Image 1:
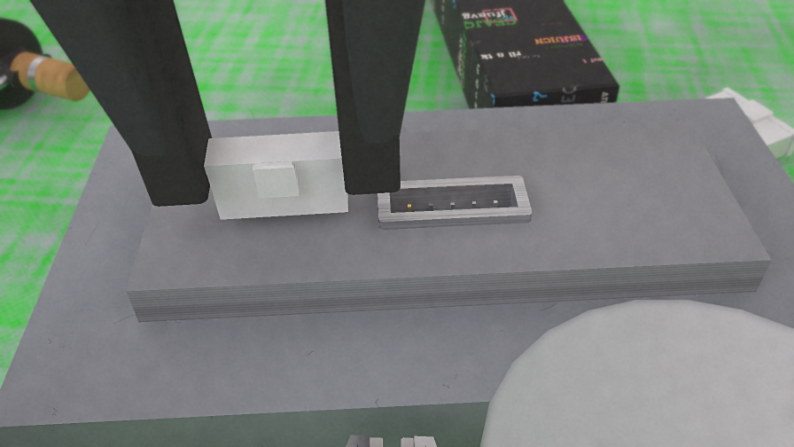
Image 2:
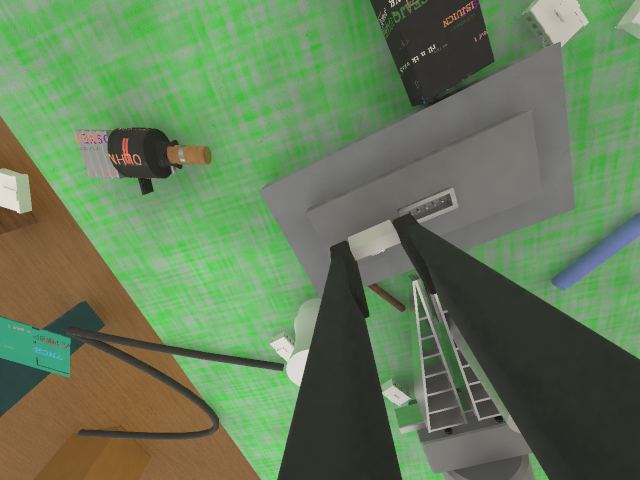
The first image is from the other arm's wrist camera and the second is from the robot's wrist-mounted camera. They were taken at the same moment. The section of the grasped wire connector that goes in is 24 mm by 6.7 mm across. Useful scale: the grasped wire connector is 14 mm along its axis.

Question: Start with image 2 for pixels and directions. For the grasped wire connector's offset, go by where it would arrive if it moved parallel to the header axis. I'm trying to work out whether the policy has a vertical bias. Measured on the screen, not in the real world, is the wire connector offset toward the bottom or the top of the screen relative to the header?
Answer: Bottom
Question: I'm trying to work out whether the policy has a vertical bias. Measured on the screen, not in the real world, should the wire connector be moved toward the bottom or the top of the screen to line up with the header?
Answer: Top
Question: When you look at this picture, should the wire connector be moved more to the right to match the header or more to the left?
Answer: right
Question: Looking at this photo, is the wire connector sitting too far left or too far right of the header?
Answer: It's sitting too far left.
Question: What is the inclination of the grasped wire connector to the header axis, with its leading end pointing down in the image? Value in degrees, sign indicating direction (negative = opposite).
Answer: -5
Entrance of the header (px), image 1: (452, 197)
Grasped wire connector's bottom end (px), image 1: (285, 204)
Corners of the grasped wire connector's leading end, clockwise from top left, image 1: (224, 195), (347, 187), (348, 213), (220, 220)
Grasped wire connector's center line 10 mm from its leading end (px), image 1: (278, 165)
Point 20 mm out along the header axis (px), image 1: (456, 111)
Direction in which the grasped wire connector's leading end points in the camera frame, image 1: [0.02, 0.67, 0.74]
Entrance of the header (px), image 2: (428, 208)
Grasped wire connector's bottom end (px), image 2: (370, 233)
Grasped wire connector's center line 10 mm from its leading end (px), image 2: (373, 242)
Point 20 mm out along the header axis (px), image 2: (444, 221)
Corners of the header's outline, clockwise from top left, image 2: (403, 212), (449, 193), (453, 205), (407, 223)
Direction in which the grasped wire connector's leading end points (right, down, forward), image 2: [0.00, -0.47, 0.88]
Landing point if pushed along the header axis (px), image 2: (370, 233)
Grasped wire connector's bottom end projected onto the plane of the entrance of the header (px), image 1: (285, 205)
